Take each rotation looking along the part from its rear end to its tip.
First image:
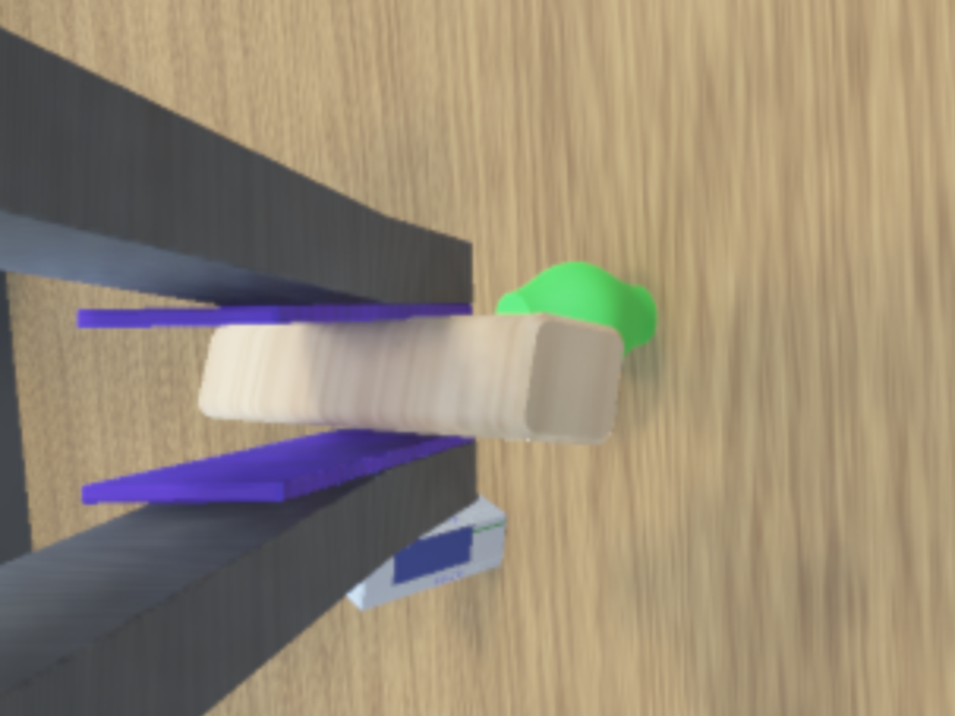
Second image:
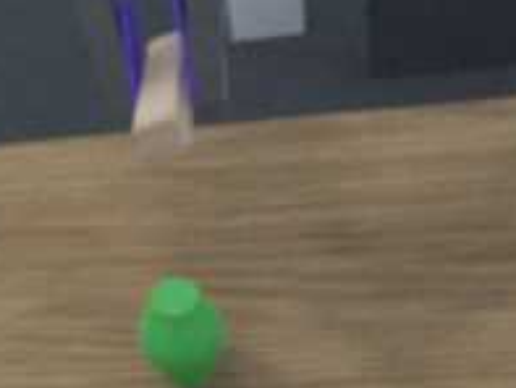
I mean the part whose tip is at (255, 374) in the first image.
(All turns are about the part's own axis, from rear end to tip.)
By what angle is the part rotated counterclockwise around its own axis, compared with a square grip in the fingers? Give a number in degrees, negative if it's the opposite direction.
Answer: -11.9

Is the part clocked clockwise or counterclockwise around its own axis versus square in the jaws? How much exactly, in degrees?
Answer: clockwise, 11.9°
